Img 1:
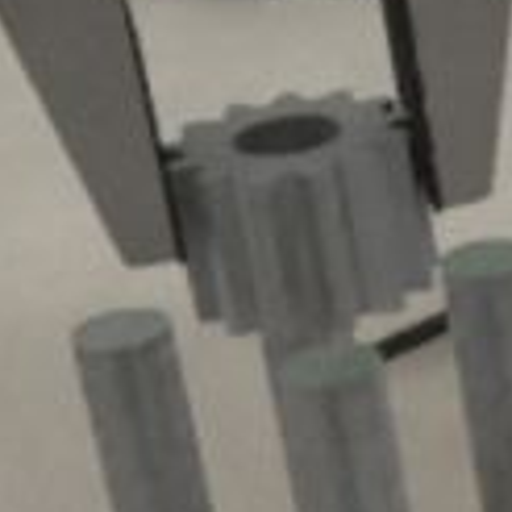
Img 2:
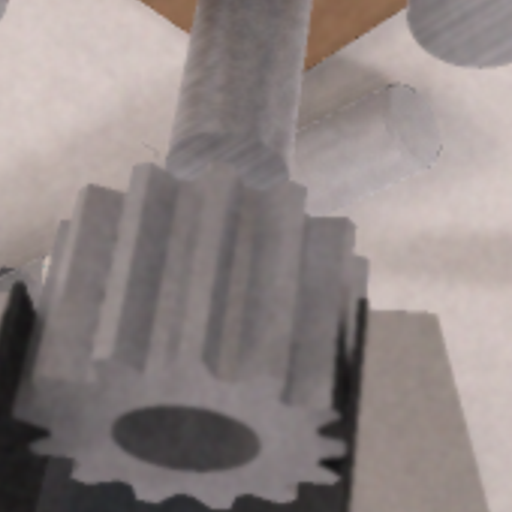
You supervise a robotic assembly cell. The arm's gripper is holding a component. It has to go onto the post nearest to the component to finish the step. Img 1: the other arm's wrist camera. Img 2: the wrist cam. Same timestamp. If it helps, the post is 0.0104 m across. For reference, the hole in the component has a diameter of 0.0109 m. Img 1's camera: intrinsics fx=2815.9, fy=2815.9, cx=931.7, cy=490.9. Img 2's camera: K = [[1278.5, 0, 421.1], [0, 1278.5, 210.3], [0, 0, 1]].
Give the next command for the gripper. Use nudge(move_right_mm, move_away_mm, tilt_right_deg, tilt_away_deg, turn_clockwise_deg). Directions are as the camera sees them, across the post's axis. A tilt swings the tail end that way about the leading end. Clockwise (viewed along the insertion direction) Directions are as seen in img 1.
nudge(-0.2, 0.0, 0, 0, 0)
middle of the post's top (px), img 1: (330, 363)
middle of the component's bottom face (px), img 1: (316, 286)
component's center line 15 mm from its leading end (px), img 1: (289, 146)
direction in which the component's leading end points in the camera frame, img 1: [0.07, 0.87, 0.48]
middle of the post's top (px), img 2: (227, 171)
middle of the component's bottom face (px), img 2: (215, 255)
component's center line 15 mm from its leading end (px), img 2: (188, 425)
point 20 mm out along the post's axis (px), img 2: (193, 382)
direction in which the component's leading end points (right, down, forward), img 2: [0.04, -0.81, 0.59]
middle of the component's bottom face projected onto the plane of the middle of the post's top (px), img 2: (229, 171)
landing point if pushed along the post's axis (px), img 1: (331, 363)
